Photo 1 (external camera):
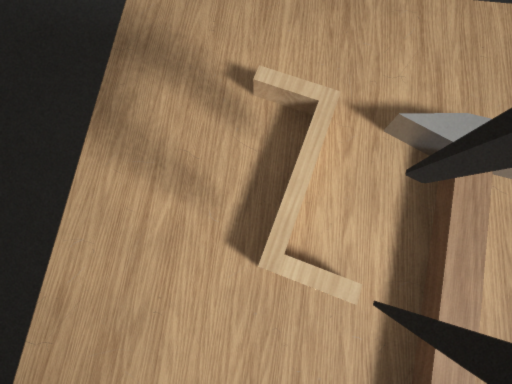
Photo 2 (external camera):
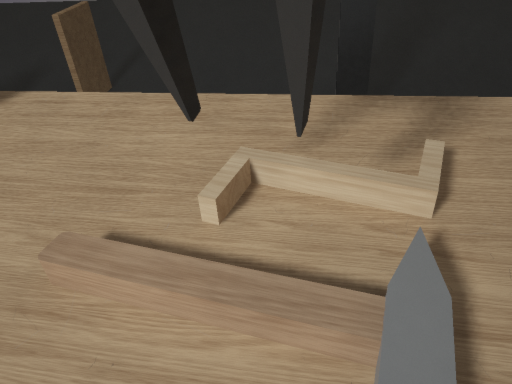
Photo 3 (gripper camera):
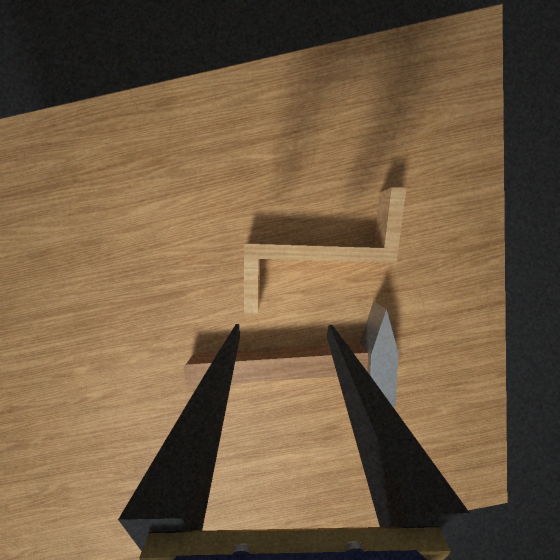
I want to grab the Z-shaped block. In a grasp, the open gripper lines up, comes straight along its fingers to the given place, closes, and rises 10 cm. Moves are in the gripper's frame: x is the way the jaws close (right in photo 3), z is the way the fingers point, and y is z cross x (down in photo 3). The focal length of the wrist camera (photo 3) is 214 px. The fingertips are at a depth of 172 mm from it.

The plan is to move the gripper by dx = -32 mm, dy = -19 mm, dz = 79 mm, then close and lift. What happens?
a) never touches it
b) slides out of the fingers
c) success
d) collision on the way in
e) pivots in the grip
c

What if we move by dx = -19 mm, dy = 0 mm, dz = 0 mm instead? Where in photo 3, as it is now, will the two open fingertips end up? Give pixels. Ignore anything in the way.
[215, 329] and [303, 330]

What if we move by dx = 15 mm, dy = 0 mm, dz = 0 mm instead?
[258, 329] and [346, 330]
